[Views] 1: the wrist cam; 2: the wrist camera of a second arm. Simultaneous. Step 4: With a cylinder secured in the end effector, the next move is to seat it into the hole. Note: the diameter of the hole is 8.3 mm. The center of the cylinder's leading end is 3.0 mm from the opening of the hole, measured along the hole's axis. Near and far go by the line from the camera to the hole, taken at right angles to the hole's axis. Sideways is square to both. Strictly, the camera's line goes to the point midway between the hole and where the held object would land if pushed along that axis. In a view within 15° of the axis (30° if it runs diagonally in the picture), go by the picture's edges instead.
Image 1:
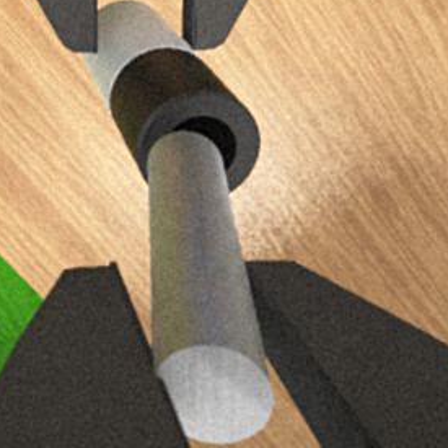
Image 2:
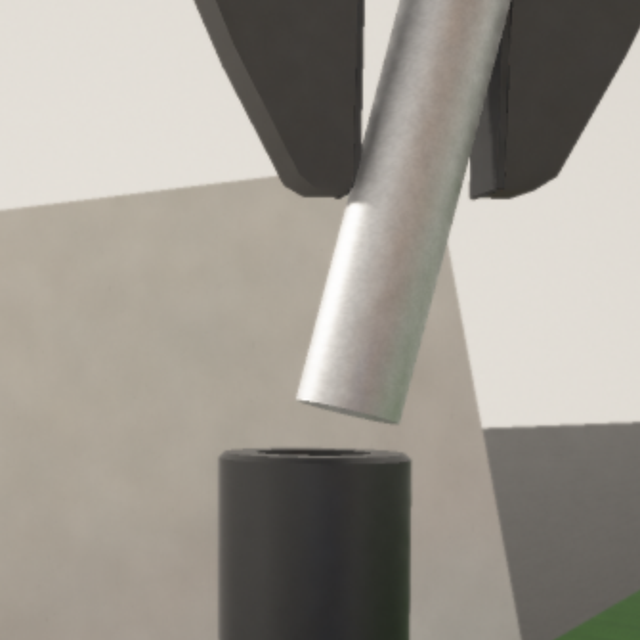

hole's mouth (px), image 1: [199, 150]
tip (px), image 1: [184, 164]
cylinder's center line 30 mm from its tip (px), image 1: [209, 370]
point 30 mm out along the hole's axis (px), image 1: [336, 346]
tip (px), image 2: [346, 412]
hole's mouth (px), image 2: [312, 452]
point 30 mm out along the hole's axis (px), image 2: [314, 43]
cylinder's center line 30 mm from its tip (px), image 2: [450, 16]
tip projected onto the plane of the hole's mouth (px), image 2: [346, 452]
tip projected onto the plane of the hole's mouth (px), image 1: [176, 151]

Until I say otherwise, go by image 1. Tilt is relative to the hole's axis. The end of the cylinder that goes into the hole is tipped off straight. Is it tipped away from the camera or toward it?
away

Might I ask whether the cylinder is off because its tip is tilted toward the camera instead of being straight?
No

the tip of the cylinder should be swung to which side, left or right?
left

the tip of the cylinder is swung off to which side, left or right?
right

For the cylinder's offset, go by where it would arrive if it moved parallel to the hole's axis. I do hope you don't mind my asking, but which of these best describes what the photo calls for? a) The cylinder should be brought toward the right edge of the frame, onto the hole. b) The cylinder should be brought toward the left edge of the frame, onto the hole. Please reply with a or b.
a

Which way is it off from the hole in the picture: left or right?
Left
